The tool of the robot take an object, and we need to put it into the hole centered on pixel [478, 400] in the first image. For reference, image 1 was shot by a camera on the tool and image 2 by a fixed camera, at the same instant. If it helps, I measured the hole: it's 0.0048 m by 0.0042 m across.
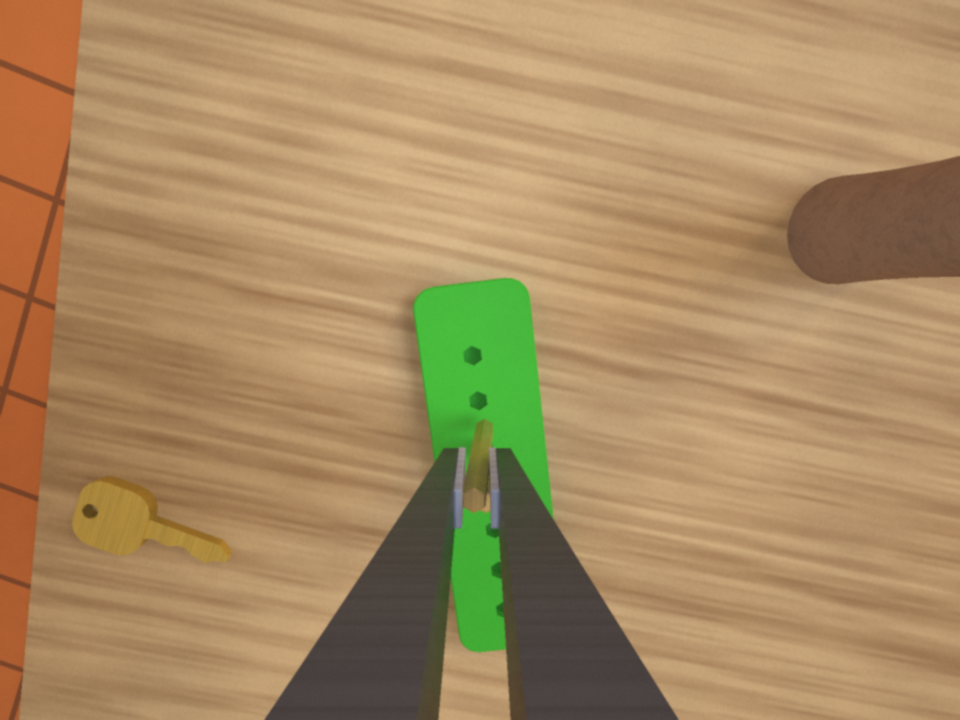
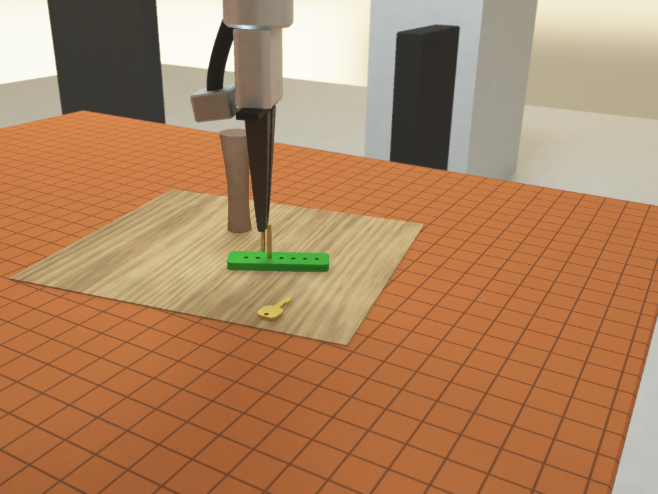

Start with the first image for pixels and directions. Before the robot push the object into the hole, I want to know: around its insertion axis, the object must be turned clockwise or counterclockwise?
Counterclockwise
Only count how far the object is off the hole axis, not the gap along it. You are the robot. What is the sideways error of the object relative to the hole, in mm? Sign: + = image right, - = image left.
+1.5 mm
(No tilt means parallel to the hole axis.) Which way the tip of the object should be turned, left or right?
It should be turned to the left.
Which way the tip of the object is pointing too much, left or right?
It points too much to the right.
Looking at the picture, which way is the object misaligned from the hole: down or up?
Down
